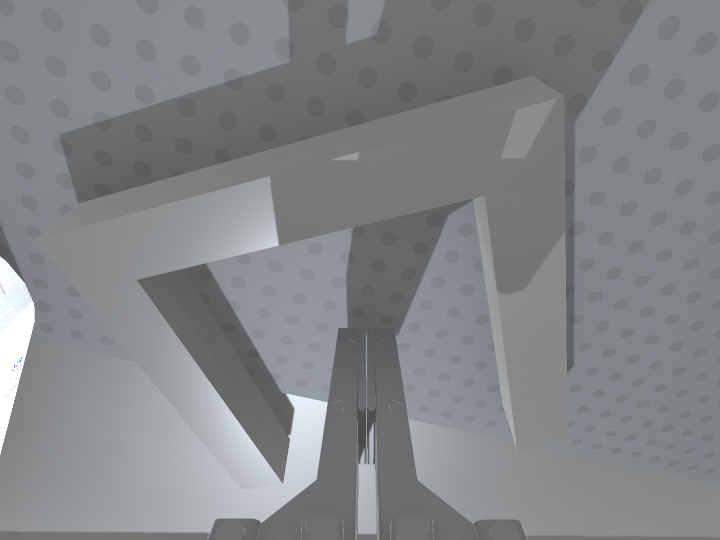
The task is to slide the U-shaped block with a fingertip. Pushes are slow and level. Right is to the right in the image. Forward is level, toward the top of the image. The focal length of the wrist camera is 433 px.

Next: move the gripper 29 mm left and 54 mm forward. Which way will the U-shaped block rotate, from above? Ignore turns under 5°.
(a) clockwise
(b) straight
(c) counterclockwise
b

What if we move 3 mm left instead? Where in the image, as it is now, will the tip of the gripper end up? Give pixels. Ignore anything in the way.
[355, 357]

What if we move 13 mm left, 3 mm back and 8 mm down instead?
[321, 342]
